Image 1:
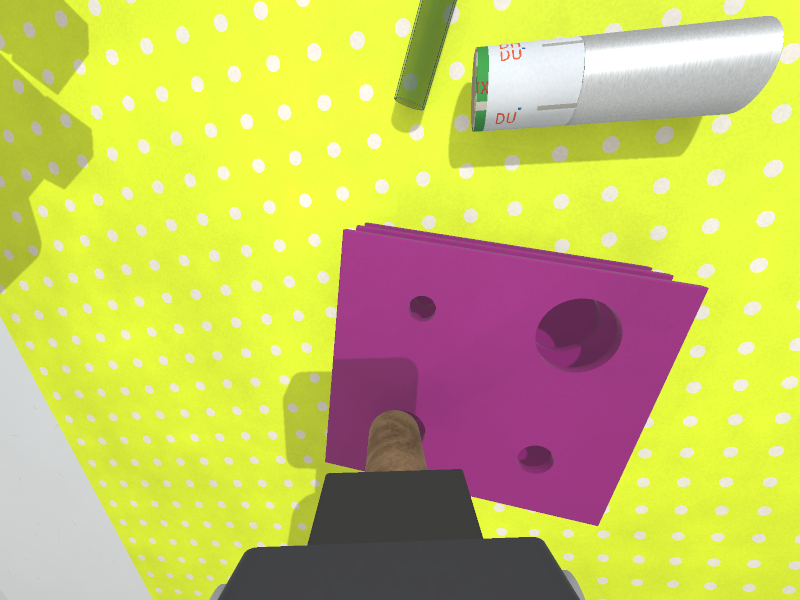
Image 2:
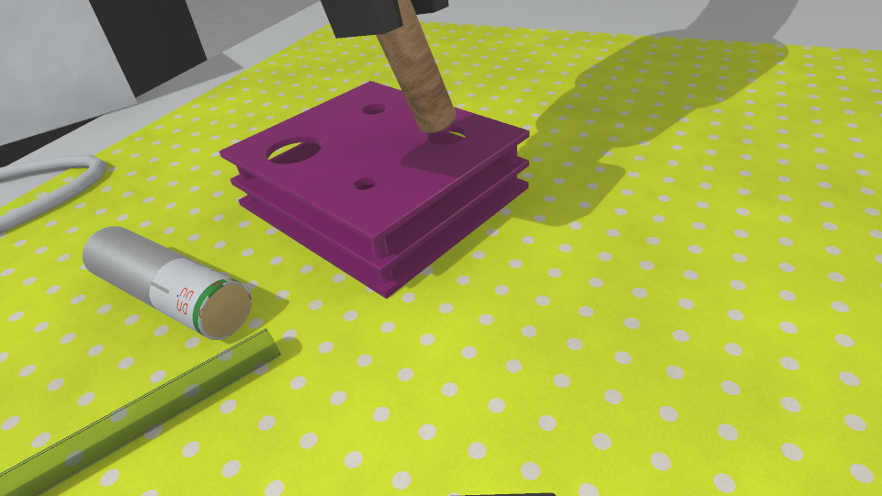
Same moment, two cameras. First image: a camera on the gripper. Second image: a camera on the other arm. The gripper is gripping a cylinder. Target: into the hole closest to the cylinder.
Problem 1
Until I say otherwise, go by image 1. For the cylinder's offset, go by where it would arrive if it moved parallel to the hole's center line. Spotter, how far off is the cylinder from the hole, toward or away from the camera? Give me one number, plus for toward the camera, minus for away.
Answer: +5.8 mm
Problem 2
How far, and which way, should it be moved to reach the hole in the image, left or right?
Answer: 2.3 mm right
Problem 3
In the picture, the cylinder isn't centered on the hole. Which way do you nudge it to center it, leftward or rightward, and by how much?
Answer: Rightward, 2.3 mm
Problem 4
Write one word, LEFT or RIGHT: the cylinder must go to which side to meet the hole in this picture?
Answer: RIGHT
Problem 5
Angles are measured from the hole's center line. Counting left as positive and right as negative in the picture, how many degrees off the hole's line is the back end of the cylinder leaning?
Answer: -9°
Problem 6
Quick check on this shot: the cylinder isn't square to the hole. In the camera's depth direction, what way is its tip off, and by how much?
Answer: Away from the camera, 14°
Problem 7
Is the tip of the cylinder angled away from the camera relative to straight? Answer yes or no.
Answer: yes
